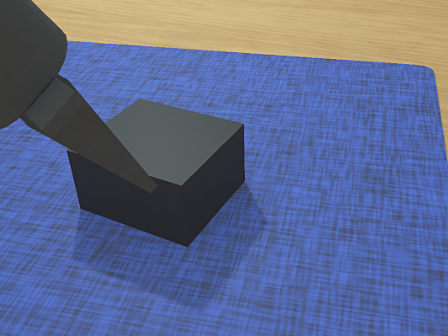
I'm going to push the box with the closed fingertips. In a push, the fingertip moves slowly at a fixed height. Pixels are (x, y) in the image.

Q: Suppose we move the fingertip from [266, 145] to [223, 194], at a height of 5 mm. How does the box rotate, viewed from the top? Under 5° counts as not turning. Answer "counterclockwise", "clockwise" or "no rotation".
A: clockwise
